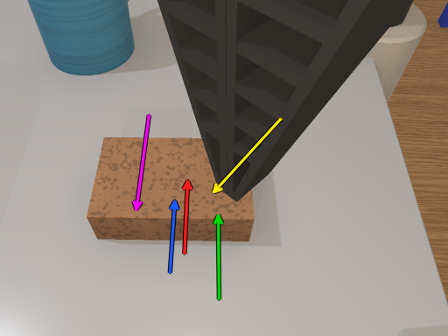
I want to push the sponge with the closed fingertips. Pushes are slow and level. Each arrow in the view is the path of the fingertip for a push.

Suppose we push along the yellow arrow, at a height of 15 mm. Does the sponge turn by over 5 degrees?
Yes
